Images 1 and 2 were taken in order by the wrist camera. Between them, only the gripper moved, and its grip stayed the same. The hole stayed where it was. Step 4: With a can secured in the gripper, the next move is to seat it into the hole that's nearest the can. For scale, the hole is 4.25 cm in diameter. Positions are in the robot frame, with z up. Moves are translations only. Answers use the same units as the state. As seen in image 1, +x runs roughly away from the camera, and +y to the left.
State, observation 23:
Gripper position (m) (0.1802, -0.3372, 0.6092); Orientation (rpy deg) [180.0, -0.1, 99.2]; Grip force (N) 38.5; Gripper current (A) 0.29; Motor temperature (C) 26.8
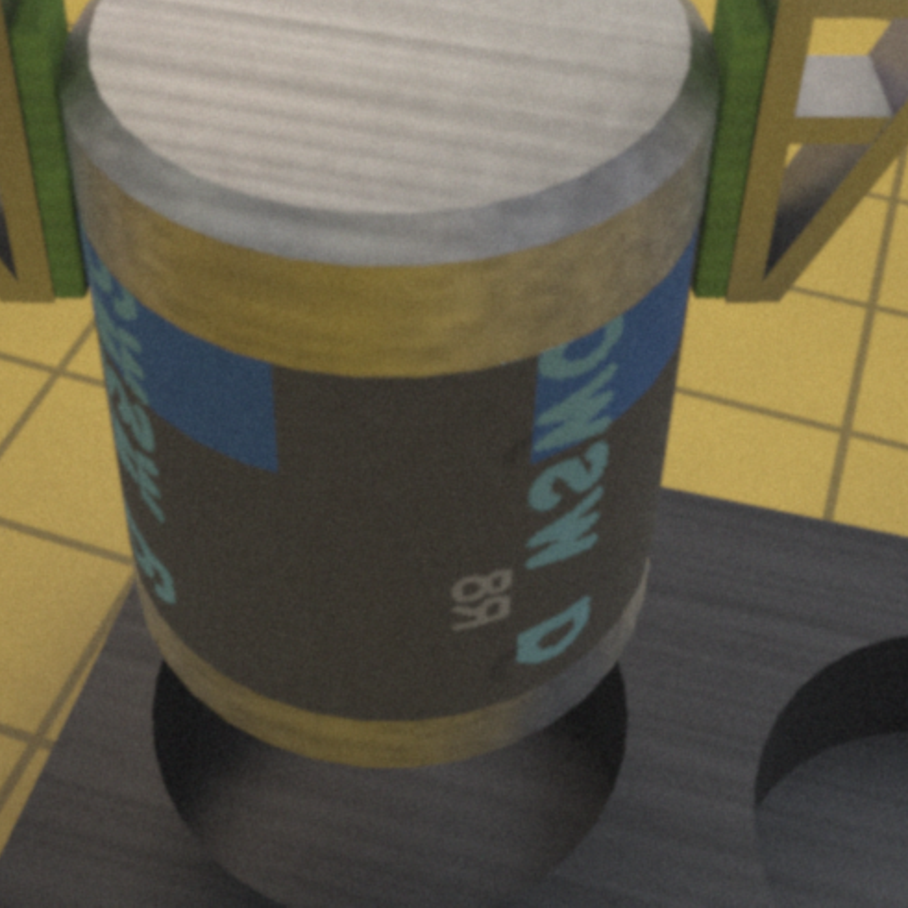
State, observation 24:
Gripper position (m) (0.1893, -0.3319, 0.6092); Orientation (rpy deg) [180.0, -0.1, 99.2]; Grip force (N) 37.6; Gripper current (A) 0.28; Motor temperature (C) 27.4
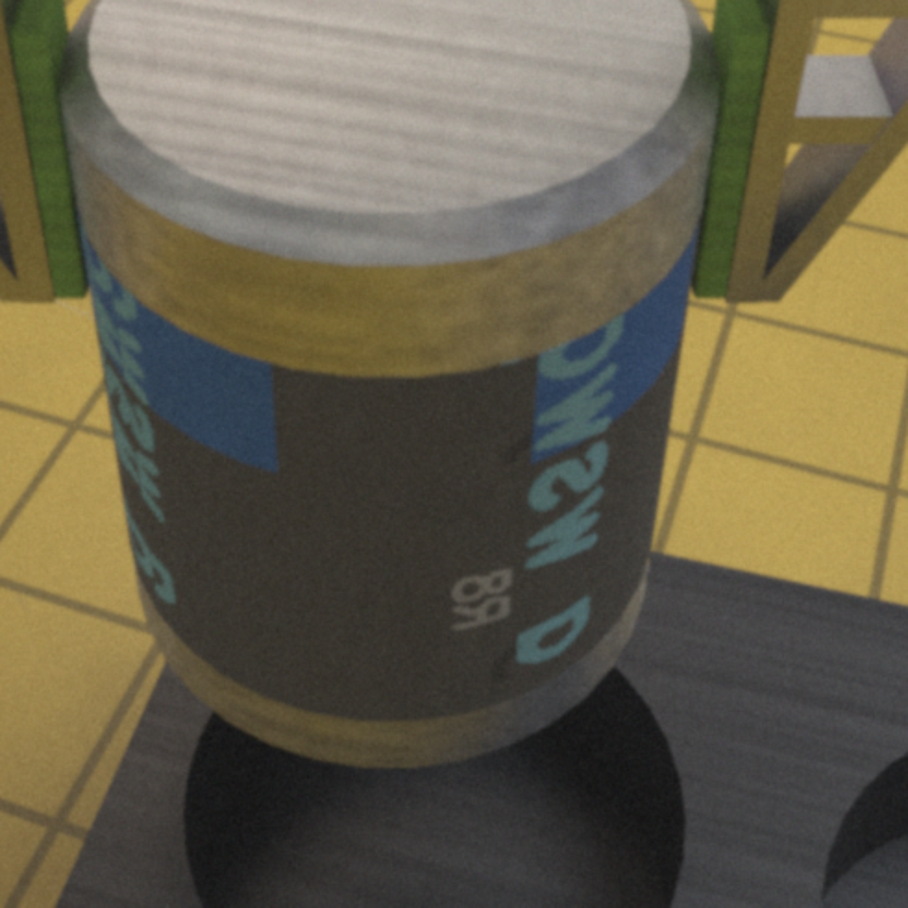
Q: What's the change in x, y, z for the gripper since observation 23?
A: (0.0091, 0.0053, 0.0000)

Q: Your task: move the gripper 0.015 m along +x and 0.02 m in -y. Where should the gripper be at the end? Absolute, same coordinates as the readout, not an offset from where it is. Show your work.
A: Now at (0.1893, -0.3319, 0.6092)
Move by (0.0150, -0.0200, 0.0000)
x: 0.1893 + 0.0150 = 0.2043
y: -0.3319 - 0.0200 = -0.3519
z: 0.6092 + 0.0000 = 0.6092
So: (0.2043, -0.3519, 0.6092)
